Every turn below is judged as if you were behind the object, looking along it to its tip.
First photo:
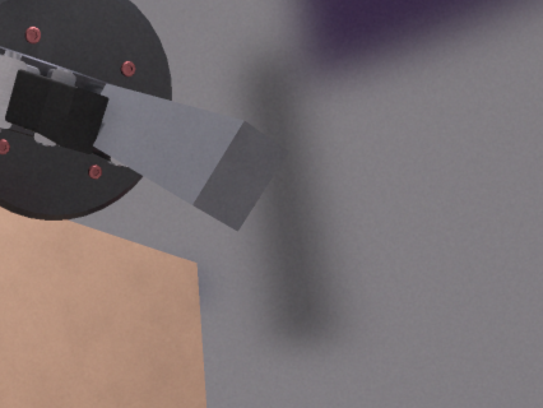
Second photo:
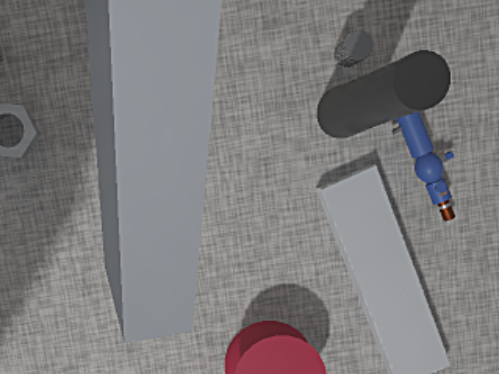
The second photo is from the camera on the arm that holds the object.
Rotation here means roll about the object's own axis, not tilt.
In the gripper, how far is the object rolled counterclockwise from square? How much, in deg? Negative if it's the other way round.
13

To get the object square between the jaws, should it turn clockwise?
Yes
